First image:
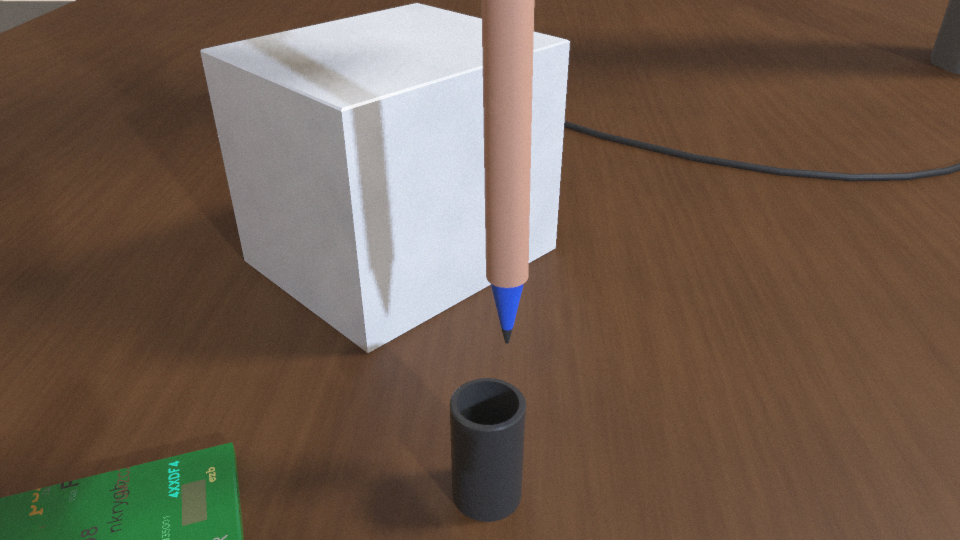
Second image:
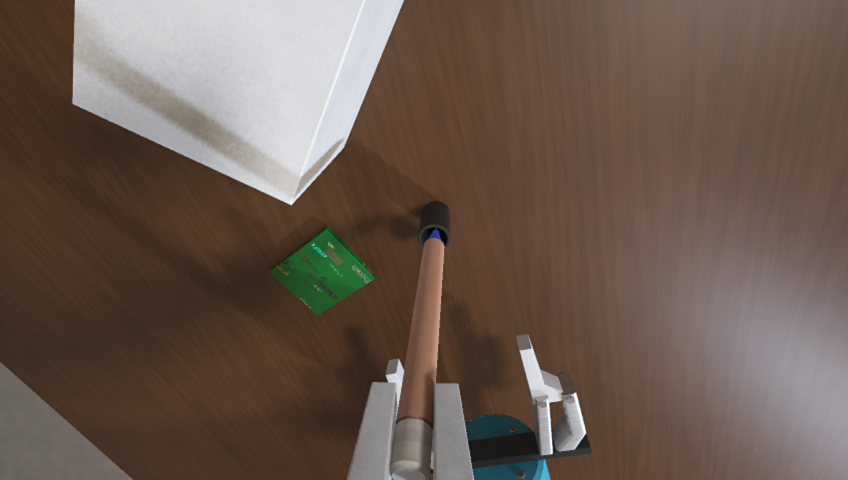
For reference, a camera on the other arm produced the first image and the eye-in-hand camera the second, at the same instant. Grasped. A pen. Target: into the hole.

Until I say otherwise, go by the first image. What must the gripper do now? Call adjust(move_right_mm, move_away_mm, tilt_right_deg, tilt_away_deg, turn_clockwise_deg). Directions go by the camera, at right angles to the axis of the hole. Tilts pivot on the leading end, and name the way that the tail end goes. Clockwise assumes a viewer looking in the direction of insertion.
adjust(-4.2, -10.6, 1, 0, 0)
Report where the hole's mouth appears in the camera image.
[487, 402]
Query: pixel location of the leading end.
[507, 342]
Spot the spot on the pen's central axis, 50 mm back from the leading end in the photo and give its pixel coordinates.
[507, 142]
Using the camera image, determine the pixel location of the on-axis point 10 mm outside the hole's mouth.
[488, 369]
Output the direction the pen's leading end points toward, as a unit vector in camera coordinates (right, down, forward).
[0.03, 0.84, 0.54]
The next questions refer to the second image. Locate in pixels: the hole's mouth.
[434, 239]
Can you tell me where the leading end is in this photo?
[436, 228]
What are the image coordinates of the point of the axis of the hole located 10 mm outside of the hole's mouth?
[433, 248]
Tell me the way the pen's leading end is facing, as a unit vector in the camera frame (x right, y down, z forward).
[0.08, -0.49, 0.87]
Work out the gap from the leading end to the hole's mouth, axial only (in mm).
9.2 mm
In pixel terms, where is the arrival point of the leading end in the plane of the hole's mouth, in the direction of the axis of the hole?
[436, 220]
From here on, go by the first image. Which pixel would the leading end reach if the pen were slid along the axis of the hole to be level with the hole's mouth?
[506, 372]
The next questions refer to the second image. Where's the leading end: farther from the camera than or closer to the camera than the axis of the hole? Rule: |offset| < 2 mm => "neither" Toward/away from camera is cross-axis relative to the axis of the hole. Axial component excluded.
closer
